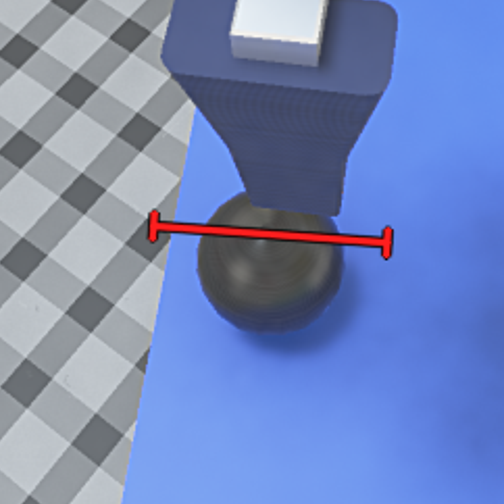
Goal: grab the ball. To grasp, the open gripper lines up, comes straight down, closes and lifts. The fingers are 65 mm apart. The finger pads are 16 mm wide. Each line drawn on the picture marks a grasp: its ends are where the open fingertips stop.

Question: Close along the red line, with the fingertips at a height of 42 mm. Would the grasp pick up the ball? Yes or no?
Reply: No
